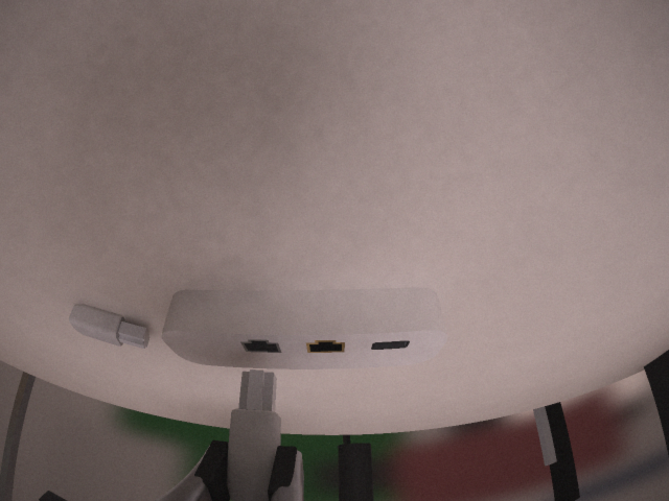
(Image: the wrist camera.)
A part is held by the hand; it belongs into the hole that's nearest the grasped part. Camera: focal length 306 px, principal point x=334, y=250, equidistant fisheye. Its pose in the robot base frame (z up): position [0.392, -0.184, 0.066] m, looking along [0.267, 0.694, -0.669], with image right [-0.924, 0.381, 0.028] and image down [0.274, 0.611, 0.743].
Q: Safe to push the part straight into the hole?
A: Yes. It's lined up and straight, so guide it straight in.
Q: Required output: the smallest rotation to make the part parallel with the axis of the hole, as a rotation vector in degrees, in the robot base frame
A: [0, 0, 0]
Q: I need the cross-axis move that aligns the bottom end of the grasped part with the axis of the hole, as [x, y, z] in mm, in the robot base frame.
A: [0.2, -0.3, 0.0]
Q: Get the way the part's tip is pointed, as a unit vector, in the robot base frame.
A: [0.00, 0.00, -1.00]
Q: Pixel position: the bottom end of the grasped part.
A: x=259, y=374
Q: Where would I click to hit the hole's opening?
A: x=261, y=347
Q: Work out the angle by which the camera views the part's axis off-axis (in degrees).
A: 72°
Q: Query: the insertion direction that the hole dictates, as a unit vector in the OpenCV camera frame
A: [-0.03, -0.74, 0.67]
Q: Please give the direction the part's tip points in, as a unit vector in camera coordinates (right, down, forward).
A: [-0.03, -0.74, 0.67]
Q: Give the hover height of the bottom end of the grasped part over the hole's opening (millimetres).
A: 11.0 mm
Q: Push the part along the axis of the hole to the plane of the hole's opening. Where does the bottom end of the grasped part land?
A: x=262, y=347
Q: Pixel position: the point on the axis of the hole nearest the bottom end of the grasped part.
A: x=258, y=374
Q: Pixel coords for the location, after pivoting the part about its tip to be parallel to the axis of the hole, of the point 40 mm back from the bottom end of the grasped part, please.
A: x=253, y=483
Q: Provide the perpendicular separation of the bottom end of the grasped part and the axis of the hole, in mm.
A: 0.4 mm
